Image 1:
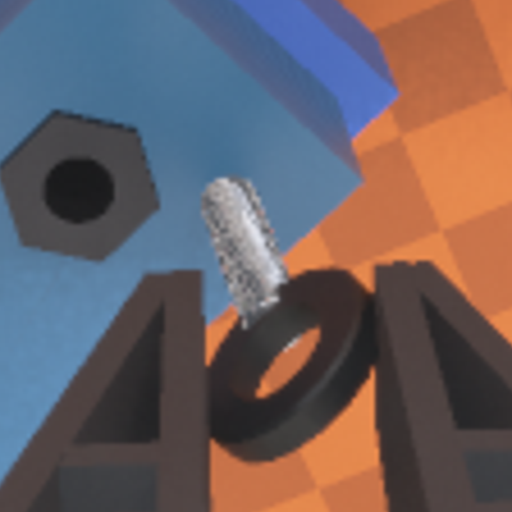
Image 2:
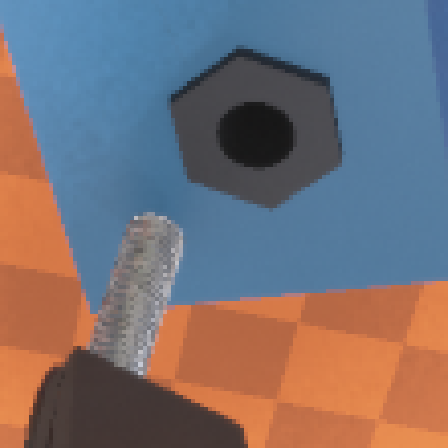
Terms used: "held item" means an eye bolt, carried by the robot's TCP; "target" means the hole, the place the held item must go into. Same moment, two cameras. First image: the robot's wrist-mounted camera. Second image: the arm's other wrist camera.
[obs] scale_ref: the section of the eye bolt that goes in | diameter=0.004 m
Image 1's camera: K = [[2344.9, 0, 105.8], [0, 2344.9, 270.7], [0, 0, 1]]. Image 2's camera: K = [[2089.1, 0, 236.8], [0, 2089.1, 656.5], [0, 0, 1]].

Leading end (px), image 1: (228, 200)
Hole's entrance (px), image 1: (78, 190)
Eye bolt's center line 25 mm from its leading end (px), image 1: (300, 393)
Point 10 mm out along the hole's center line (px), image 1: (81, 252)
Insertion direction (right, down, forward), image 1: [-0.03, -0.43, 0.90]
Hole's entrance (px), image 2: (256, 135)
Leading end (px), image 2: (155, 235)
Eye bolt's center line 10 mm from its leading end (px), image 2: (122, 342)
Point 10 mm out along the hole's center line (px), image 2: (242, 237)
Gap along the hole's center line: 0.3 mm
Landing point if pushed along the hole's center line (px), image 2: (156, 232)
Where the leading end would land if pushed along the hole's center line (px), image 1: (228, 198)

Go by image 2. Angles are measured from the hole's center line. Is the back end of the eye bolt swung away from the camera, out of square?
Yes

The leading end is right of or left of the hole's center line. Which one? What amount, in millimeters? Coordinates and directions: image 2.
Left, 5.3 mm

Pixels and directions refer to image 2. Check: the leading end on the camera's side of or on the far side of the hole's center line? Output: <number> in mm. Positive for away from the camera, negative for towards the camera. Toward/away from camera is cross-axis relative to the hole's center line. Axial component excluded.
+8.7

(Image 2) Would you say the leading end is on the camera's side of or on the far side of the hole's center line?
Far side

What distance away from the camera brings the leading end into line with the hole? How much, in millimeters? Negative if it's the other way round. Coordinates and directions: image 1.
-1.9

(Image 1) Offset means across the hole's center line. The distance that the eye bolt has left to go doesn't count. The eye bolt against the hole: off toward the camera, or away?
away
